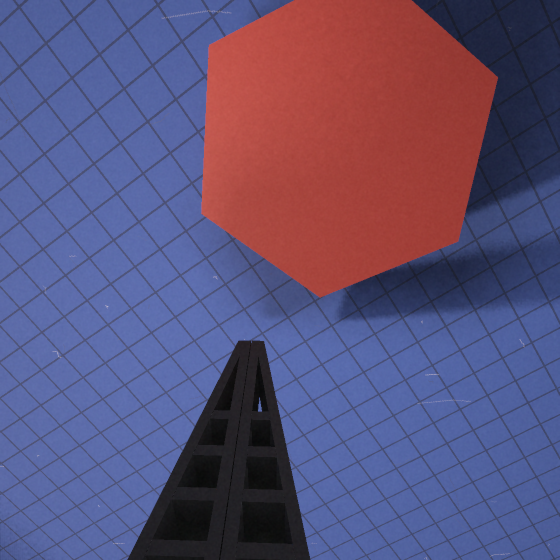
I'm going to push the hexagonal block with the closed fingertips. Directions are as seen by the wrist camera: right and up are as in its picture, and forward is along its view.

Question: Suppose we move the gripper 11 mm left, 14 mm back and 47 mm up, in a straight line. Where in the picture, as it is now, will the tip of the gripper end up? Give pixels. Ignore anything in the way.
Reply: (205, 187)

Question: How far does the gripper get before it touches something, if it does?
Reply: About 33 mm

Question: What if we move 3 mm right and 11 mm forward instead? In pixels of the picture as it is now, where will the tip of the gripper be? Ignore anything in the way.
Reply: (264, 353)
